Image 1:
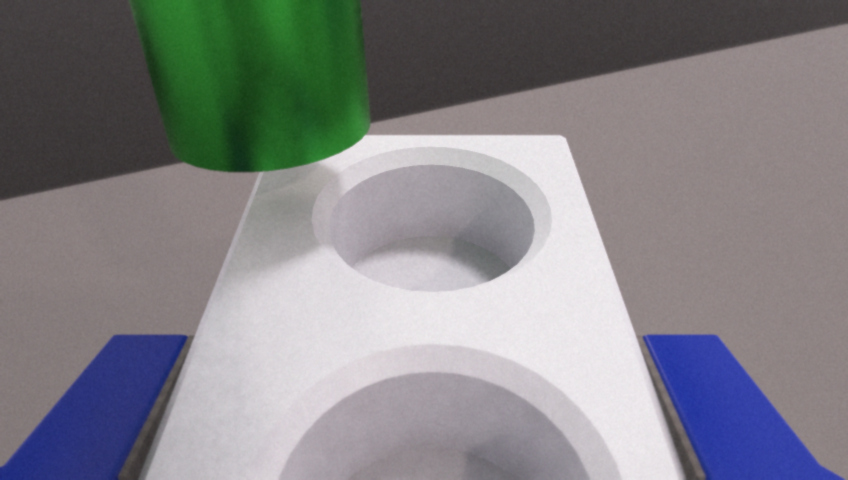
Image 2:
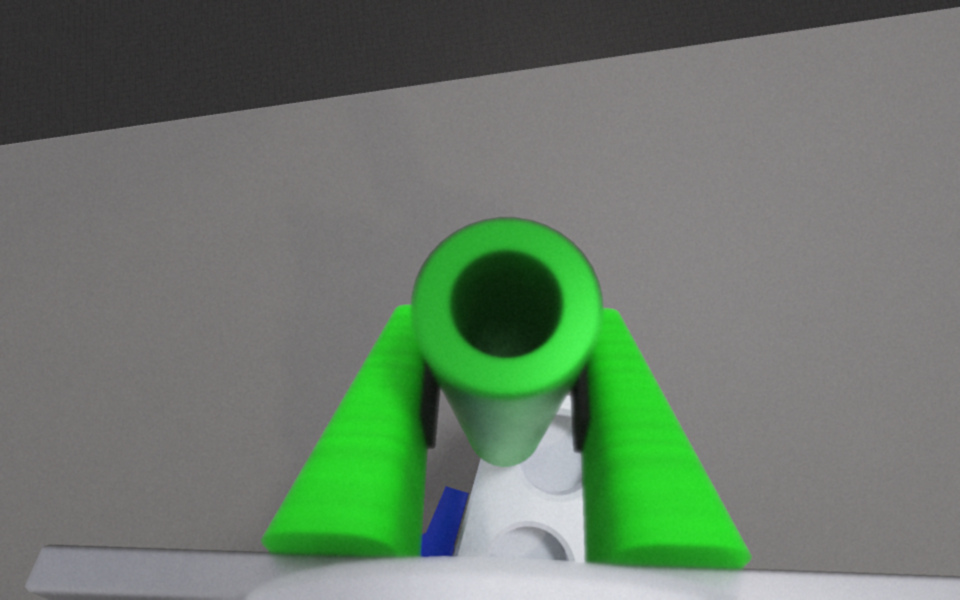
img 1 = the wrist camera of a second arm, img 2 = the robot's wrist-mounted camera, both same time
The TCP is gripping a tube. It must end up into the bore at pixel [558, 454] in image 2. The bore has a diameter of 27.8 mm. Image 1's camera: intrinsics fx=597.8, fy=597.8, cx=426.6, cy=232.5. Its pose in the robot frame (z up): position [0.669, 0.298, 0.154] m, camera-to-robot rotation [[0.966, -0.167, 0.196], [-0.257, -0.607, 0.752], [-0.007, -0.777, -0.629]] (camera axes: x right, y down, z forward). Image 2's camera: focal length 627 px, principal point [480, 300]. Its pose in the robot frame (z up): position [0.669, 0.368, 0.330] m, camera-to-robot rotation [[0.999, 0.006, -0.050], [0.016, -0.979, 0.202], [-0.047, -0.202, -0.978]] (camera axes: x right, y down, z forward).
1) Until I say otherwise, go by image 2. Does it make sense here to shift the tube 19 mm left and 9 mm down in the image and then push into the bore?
No. That move goes the wrong way. Tilt the tube's back end 7° down in the image, pivoting on its leading end. Move the tube 19 mm right and 9 mm down in the image. Then push it straight in.
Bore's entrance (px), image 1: [431, 208]
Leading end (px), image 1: [272, 128]
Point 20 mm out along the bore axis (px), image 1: [432, 65]
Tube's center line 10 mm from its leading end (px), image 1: [258, 49]
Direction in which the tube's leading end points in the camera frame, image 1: [0.03, 0.84, 0.54]
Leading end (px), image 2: [504, 428]
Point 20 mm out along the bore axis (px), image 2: [563, 457]
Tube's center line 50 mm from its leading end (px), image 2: [504, 405]
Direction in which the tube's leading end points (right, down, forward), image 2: [0.03, 0.31, 0.95]
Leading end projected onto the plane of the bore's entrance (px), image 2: [504, 428]
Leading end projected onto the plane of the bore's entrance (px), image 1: [284, 193]
